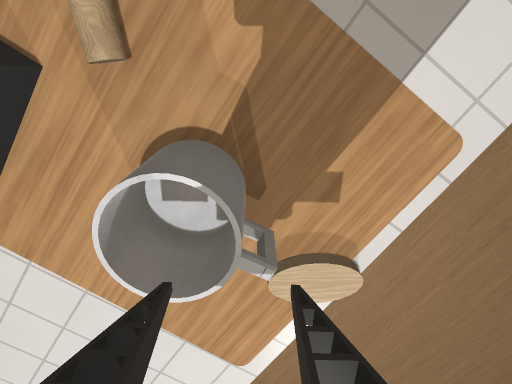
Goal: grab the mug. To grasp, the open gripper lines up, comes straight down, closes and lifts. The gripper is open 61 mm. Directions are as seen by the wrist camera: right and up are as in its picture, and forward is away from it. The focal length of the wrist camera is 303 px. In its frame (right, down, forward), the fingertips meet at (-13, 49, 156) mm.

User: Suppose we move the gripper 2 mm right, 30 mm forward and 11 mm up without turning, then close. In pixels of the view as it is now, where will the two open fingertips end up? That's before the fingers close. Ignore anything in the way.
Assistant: (188, 252) and (288, 254)

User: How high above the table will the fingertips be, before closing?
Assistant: 76 mm

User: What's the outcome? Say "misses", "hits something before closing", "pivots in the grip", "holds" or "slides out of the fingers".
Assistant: holds

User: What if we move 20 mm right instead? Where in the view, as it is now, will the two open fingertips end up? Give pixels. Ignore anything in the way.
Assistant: (210, 286) and (329, 288)

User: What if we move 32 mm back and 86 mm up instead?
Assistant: (150, 100) and (299, 104)

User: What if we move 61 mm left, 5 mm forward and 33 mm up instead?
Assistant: (60, 221) and (175, 224)

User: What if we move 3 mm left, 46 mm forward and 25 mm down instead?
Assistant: (185, 302) and (277, 304)

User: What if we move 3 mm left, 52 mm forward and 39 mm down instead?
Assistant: (189, 319) and (277, 321)

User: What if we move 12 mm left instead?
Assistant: (148, 286) and (266, 288)

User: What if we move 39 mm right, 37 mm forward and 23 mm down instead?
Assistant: (250, 304) and (345, 306)
